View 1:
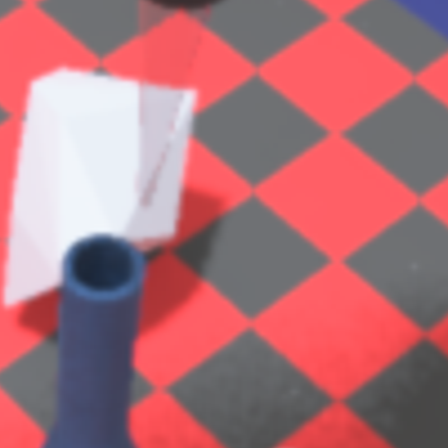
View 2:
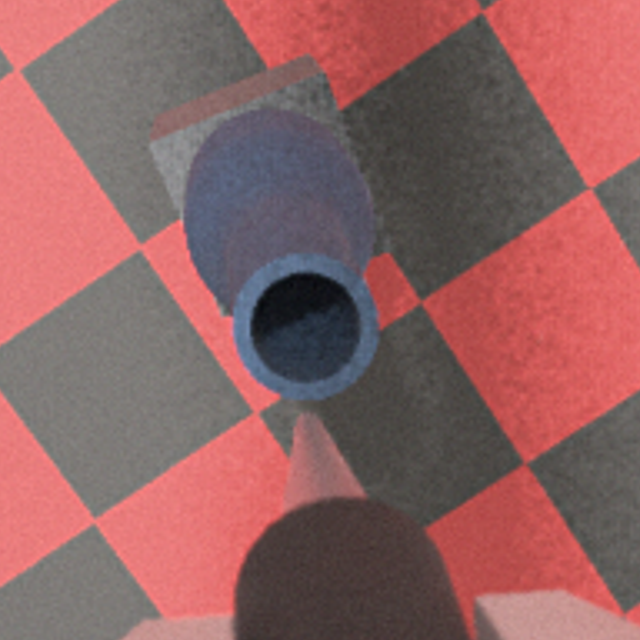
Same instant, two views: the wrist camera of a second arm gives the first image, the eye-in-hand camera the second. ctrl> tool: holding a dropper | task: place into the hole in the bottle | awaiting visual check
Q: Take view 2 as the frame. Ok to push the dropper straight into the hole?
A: Not yet. Tilt the dropper's rear end 3 deg up in the image, pivoting on its leading end. Shift the dropper 0.6 mm right and 6.0 mm up in the image. Then slide it straight in.
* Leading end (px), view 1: (143, 202)
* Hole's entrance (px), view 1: (102, 266)
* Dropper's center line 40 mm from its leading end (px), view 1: (173, 19)
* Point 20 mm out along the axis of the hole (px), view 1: (108, 191)
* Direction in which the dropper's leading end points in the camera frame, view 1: [-0.01, 0.48, 0.88]
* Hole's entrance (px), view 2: (305, 327)
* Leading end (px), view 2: (308, 423)
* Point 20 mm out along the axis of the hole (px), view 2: (315, 366)
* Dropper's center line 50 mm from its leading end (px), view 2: (343, 605)
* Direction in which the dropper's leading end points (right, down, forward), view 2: [-0.09, -0.38, 0.92]
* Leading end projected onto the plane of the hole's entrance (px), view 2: (300, 386)
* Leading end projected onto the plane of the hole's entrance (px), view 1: (137, 265)
